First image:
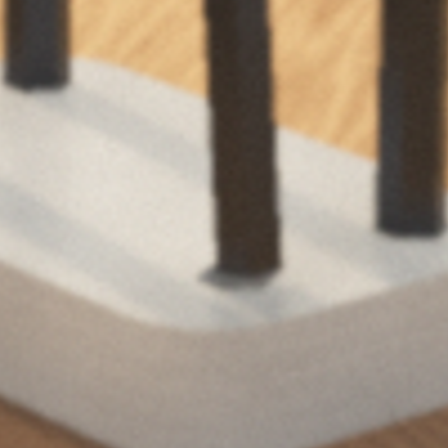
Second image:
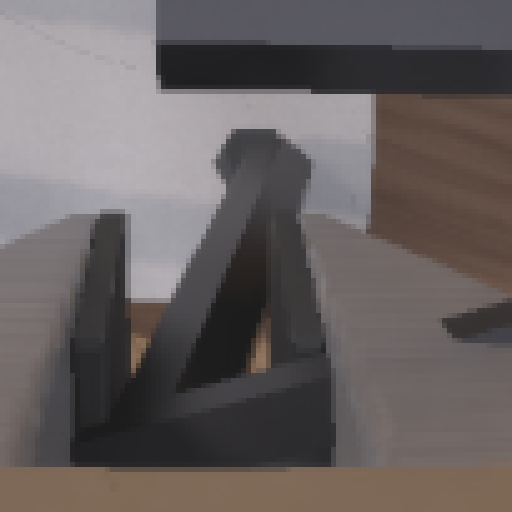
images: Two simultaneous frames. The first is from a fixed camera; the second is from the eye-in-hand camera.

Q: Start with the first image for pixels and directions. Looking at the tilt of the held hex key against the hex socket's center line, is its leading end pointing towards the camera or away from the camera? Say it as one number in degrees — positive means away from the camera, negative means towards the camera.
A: -3.6

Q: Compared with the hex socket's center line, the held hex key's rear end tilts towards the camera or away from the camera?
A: Away

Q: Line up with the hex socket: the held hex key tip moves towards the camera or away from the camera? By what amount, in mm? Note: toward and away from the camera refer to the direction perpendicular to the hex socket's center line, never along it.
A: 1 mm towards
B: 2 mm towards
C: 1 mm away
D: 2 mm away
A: D

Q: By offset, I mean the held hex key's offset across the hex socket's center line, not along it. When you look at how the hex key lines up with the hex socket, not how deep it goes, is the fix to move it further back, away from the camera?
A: Yes

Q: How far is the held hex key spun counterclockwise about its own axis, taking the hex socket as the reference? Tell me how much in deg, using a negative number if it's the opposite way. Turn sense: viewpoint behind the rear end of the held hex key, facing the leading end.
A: 20.3

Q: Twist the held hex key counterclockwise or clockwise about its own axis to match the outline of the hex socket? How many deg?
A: 20.3° clockwise

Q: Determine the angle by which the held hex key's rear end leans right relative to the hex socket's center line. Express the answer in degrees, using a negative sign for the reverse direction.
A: -3.5

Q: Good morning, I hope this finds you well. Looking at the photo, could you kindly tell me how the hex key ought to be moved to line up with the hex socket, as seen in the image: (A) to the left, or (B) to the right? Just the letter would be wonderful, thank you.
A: A
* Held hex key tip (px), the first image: (249,269)
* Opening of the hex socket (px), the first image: (235,277)
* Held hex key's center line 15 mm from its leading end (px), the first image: (242,128)
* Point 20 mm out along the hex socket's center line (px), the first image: (238,93)
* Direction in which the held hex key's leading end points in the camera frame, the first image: [0.04, 0.98, 0.19]
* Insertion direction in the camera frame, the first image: [-0.02, 0.97, 0.25]
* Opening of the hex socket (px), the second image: (254,163)
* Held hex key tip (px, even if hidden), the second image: (277,171)
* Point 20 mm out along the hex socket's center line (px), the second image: (246,218)
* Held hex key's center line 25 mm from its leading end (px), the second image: (247,244)
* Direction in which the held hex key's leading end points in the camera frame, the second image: [0.16, -0.31, 0.94]
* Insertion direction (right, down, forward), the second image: [0.07, -0.31, 0.95]
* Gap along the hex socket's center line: 2 mm
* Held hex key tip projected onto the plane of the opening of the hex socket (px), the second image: (278,167)
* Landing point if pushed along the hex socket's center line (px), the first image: (249,284)
